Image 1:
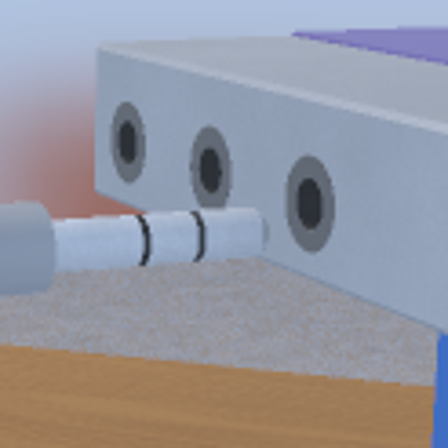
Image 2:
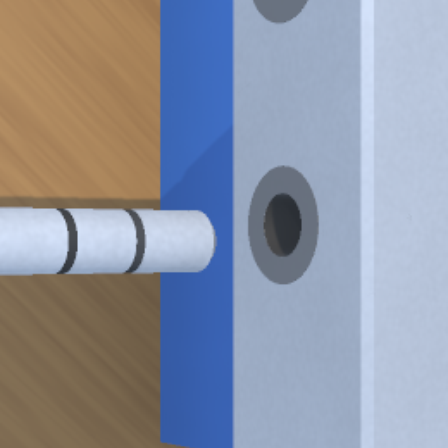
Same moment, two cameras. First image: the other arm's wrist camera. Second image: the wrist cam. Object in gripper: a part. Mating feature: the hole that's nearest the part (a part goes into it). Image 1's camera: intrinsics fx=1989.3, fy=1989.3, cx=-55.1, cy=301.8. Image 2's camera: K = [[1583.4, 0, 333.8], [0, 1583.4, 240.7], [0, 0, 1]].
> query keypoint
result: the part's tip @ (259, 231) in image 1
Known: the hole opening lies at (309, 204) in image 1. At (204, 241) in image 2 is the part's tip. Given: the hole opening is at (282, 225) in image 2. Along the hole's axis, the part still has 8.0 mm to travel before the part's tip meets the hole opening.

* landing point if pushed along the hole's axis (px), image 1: (315, 227)
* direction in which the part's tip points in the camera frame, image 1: [0.94, -0.08, 0.33]
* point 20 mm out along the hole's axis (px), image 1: (167, 213)
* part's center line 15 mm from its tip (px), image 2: (75, 241)
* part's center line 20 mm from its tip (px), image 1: (114, 242)
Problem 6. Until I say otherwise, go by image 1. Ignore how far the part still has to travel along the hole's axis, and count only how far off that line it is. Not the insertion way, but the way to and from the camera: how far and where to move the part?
1 mm farther from the camera
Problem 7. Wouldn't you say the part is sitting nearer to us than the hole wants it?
Yes
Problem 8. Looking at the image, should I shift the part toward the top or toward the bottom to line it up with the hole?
Shift it toward the top of the image.
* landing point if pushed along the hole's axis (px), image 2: (267, 241)
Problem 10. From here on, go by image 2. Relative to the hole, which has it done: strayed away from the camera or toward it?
away
